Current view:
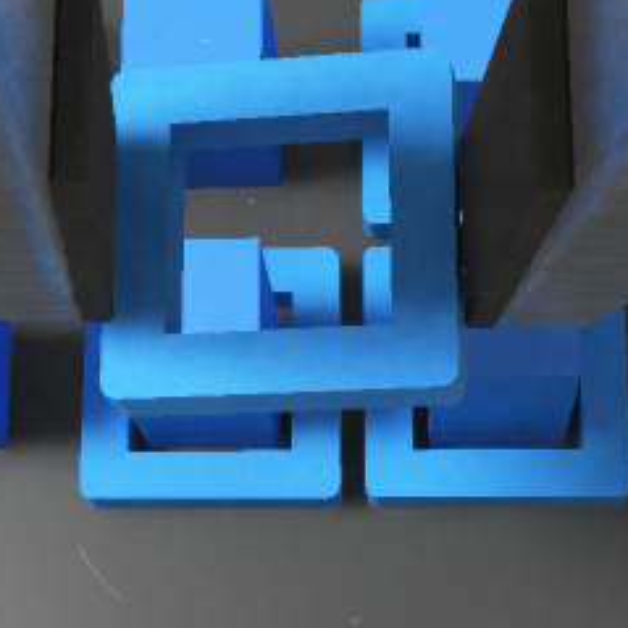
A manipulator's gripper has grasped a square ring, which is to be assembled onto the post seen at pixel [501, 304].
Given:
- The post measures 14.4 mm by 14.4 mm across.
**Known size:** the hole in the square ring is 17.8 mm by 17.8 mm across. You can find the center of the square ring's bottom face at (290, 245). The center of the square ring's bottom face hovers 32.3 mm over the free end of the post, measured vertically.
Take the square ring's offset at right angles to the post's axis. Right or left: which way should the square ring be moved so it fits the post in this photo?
right
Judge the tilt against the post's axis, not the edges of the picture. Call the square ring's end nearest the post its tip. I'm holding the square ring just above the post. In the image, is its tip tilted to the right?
Yes
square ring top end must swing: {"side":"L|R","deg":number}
{"side":"R","deg":6}
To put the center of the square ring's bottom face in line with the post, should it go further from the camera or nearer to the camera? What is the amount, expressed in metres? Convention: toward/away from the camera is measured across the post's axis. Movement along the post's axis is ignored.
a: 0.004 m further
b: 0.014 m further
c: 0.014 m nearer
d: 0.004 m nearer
a
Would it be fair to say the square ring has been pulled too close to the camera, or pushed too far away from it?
pulled
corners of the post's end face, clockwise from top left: (425, 235), (574, 232), (580, 375), (428, 377)
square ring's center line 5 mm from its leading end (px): (279, 225)
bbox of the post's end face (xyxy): [425, 232, 580, 377]
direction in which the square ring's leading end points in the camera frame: [0.22, 0.33, 0.92]
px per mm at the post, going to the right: 10.5
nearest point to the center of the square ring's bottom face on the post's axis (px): (514, 187)
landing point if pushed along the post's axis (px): (312, 352)
